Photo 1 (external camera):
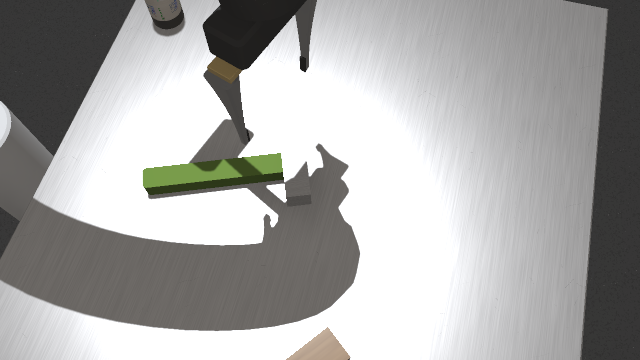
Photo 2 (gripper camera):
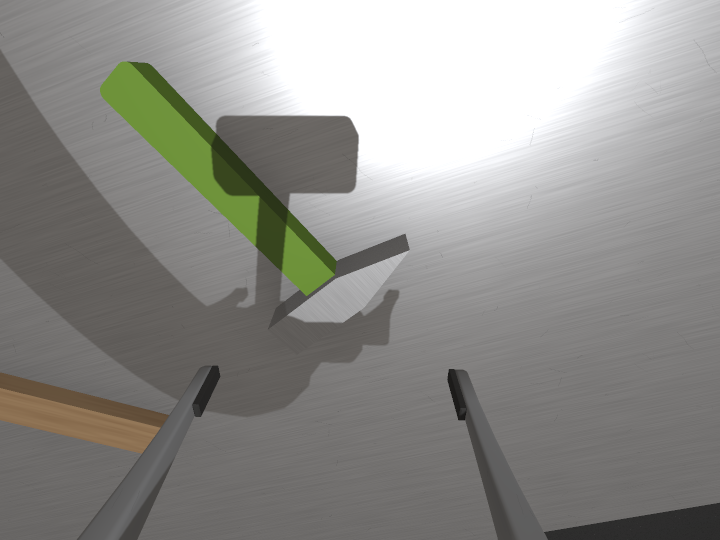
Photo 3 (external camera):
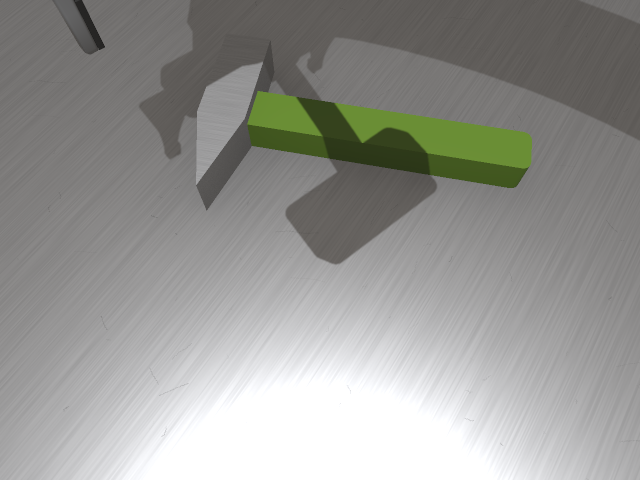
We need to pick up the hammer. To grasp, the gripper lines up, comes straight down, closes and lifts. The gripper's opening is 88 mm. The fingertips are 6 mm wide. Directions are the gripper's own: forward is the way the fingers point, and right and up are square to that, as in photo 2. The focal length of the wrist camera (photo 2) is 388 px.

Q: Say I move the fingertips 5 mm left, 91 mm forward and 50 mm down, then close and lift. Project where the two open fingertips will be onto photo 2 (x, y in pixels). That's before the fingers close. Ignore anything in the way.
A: (269, 335) and (404, 337)

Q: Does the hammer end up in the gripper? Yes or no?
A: No

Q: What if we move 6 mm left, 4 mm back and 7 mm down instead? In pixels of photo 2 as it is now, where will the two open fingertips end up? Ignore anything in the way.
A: (204, 392) and (432, 395)
